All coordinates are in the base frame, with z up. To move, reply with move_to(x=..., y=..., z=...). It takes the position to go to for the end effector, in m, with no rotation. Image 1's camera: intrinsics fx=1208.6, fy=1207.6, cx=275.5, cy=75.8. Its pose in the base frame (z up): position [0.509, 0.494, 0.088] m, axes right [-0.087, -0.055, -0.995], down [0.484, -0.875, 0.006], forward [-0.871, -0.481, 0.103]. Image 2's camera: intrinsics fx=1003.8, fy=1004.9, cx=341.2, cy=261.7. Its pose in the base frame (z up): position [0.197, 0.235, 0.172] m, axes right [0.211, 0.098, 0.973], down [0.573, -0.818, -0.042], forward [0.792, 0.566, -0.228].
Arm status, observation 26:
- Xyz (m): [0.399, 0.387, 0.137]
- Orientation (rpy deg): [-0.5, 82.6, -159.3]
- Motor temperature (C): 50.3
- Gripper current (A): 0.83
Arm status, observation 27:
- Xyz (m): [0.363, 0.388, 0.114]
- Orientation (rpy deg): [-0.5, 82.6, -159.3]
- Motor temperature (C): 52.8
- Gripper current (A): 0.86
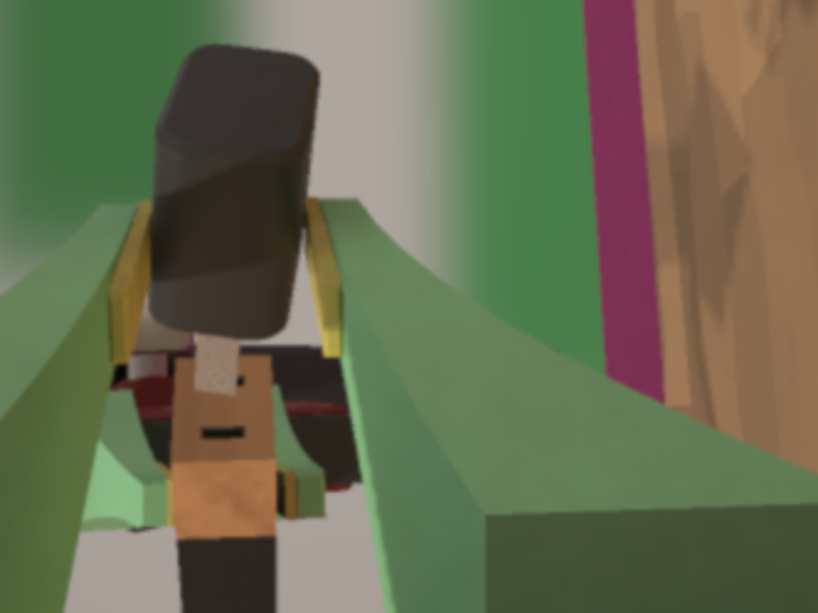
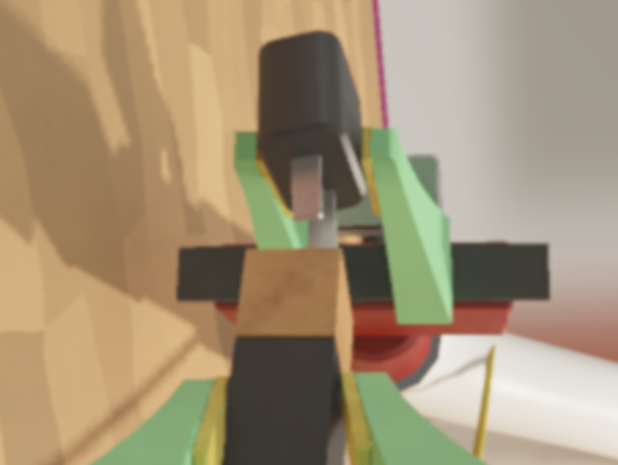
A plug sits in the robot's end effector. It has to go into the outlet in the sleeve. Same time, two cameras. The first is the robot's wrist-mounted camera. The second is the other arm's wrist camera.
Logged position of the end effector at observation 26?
[0.399, 0.387, 0.137]
